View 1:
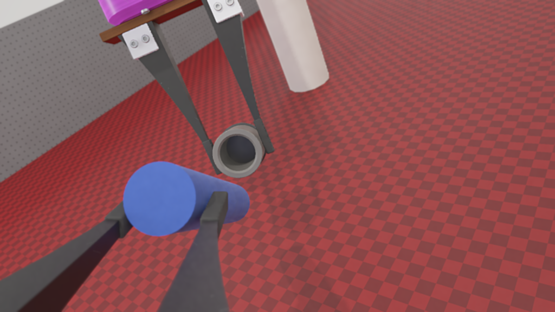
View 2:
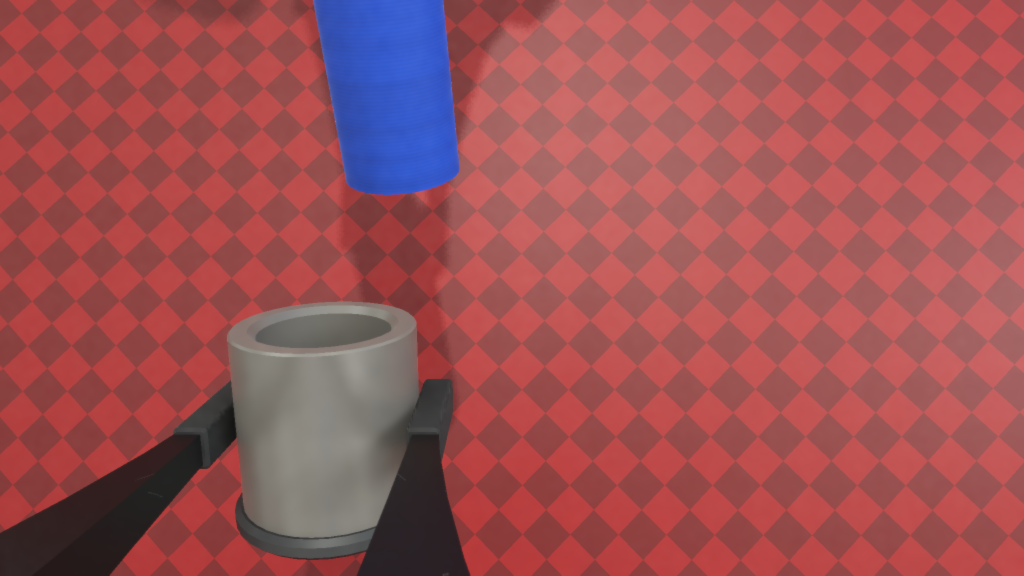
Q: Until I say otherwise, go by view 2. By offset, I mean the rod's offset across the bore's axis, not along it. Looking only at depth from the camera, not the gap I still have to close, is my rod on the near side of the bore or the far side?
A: It's on the far side.
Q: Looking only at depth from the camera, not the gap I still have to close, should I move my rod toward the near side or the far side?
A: Toward the near side.
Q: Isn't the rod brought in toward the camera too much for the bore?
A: No
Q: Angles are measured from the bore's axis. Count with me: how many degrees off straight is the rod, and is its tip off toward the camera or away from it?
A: 15 degrees, away from the camera.
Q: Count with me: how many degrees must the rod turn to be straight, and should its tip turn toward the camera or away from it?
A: 15 degrees, toward the camera.
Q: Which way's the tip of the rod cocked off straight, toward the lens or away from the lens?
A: Away
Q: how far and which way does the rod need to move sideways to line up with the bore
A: 16 mm left
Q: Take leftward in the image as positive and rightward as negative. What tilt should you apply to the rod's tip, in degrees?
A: 6°
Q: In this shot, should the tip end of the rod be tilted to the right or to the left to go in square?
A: It should be tilted to the left.
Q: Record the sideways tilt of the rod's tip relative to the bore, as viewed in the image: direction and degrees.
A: Right, 6°
